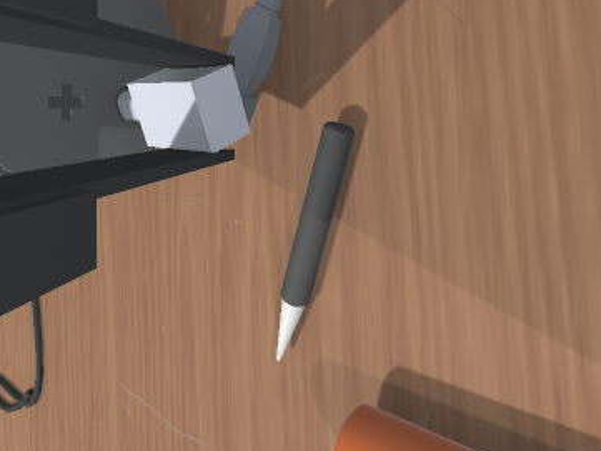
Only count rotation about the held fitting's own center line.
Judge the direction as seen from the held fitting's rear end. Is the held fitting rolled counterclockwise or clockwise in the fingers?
counterclockwise

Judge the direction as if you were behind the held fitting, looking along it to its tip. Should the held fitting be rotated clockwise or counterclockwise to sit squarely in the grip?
clockwise
